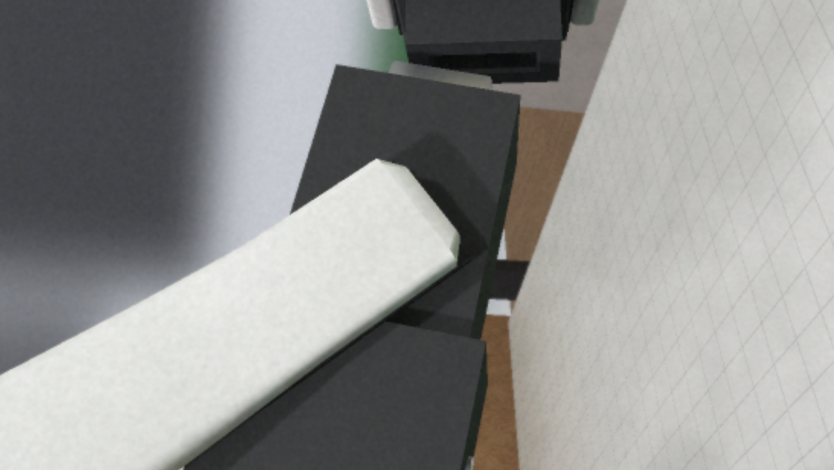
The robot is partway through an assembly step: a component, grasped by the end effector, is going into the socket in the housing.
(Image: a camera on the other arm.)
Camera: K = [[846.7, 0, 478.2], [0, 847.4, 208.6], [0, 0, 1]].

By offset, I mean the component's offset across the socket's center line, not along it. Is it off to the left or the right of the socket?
left
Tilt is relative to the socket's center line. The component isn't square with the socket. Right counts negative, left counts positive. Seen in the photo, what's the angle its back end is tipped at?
12.1°
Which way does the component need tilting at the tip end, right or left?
Left
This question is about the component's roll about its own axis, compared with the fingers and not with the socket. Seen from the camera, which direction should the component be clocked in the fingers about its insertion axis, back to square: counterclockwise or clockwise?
clockwise
